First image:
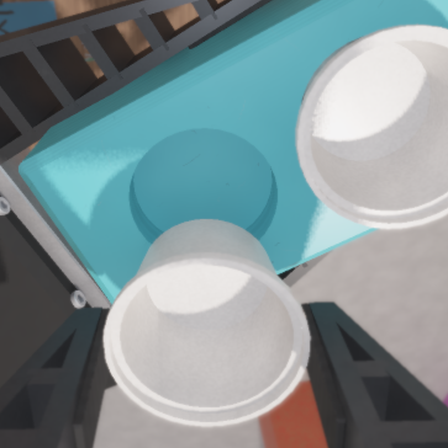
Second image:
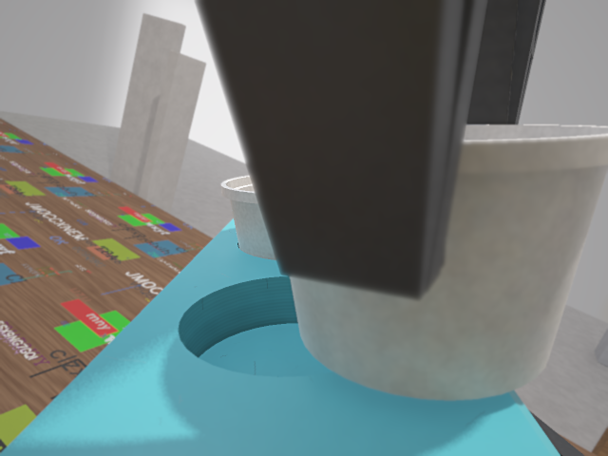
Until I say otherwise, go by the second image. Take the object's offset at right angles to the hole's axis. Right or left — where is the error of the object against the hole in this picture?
Right
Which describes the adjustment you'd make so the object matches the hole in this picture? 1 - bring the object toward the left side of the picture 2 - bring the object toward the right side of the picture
1
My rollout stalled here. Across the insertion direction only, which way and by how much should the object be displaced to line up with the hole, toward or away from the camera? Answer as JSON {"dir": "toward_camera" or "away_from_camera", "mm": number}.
{"dir": "away_from_camera", "mm": 6.6}
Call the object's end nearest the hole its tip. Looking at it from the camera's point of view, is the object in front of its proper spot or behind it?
front
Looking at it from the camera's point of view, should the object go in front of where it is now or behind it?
behind
